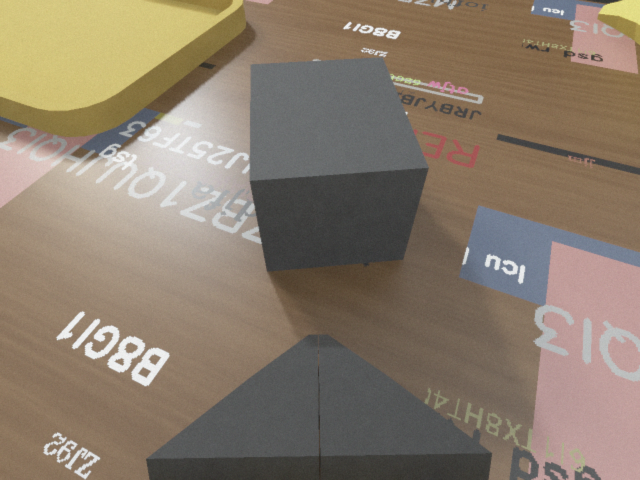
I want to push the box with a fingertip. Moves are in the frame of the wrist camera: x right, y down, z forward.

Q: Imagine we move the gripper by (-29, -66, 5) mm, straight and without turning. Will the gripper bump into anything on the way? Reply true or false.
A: true
